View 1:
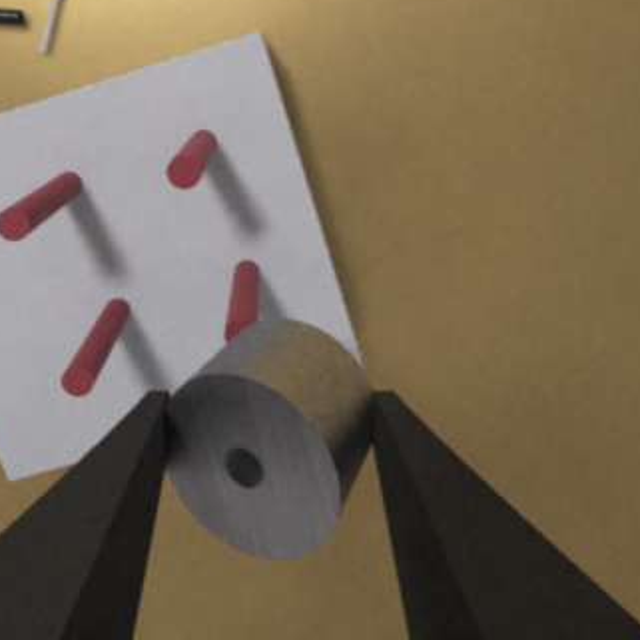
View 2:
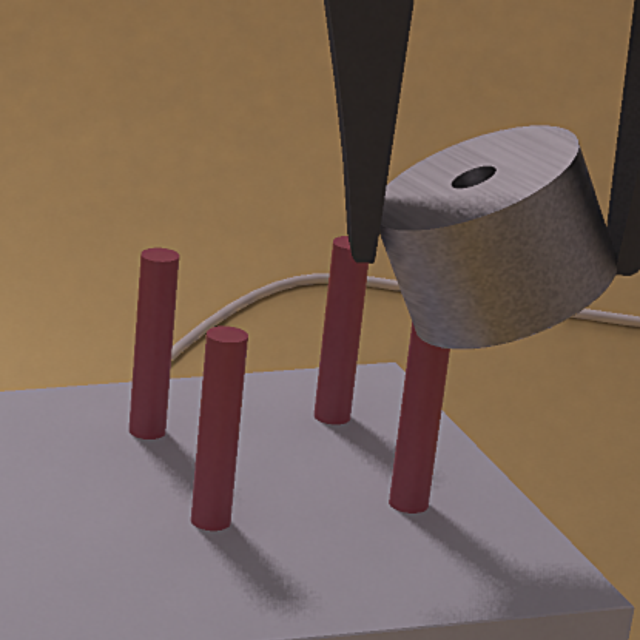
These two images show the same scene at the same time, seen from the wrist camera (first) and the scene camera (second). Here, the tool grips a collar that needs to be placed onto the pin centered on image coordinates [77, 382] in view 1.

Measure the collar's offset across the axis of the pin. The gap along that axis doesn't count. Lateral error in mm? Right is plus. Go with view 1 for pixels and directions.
42 mm
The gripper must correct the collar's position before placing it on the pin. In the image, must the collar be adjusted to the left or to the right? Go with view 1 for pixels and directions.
To the left
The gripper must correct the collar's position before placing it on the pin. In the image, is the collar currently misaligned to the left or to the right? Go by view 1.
To the right
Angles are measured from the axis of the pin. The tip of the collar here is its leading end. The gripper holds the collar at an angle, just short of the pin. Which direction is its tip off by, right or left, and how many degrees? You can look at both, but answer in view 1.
Right, 24 degrees
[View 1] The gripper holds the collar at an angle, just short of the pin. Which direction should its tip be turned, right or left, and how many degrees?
Left, 24 degrees
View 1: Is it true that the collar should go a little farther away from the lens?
Yes
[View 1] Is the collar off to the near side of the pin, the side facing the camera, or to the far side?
near
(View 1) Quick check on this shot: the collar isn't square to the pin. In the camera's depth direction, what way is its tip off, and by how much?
Toward the camera, 7°
